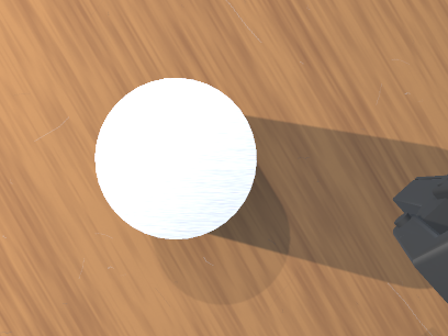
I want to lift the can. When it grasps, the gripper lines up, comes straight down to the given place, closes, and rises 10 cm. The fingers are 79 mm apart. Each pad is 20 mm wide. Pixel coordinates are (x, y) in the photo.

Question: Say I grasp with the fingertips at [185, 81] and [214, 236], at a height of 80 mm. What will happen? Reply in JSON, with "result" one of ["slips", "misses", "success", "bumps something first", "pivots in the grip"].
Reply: {"result": "success"}
